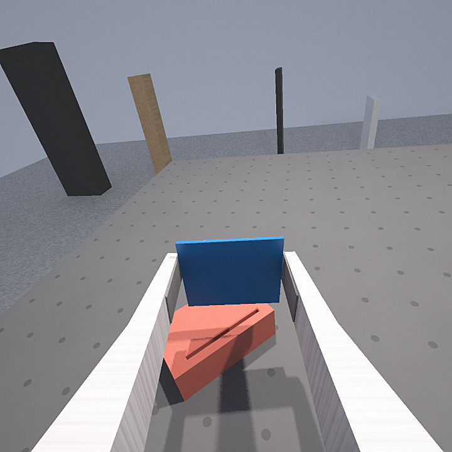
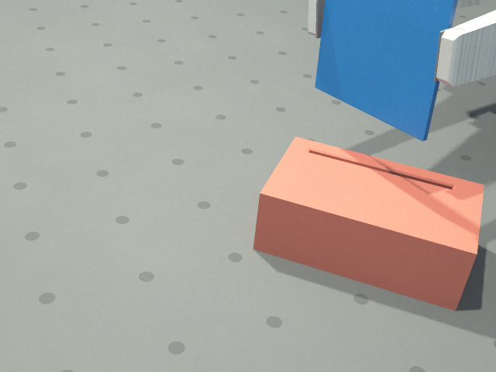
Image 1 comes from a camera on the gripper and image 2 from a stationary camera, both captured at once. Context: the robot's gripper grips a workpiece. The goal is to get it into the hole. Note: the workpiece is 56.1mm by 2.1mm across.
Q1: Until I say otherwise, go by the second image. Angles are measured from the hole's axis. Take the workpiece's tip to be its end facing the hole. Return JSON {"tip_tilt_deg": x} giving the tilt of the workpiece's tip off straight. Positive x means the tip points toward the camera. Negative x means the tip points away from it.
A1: {"tip_tilt_deg": 4}
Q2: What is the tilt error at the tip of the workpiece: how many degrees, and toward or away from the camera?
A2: 4° toward the camera
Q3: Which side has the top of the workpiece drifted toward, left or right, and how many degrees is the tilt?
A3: Left, 3°
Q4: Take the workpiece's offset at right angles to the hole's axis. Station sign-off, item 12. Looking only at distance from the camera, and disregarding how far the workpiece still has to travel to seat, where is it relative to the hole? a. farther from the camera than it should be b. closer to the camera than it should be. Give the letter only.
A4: a
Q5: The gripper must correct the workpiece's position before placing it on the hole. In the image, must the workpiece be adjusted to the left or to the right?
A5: To the right
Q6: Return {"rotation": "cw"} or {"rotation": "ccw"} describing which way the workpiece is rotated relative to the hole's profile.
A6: {"rotation": "cw"}
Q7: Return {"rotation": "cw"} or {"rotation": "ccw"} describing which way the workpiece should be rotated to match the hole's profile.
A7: {"rotation": "ccw"}
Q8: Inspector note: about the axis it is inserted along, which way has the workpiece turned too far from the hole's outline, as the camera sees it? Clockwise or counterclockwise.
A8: clockwise
